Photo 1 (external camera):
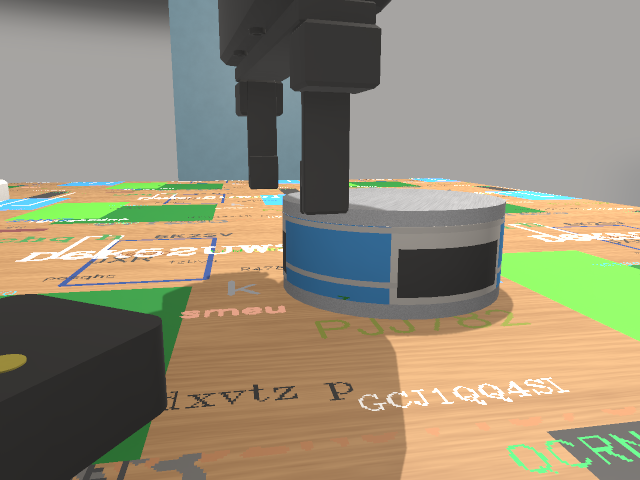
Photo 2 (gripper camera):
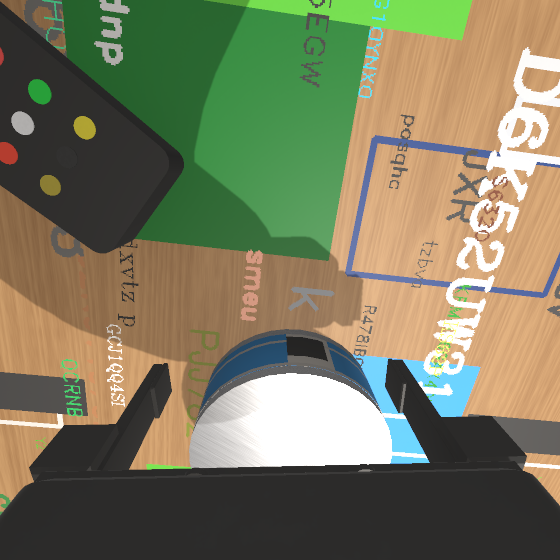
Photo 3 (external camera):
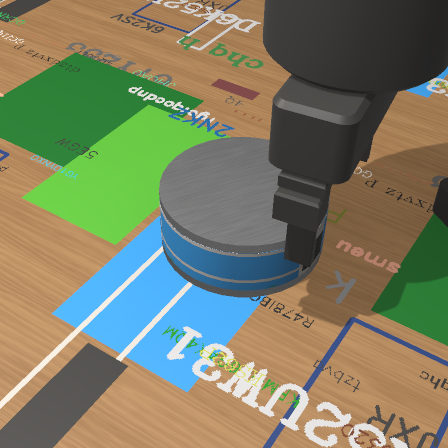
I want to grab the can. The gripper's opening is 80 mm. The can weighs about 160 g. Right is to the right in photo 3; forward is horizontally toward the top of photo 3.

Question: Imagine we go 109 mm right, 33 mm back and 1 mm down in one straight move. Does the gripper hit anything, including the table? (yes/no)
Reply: no
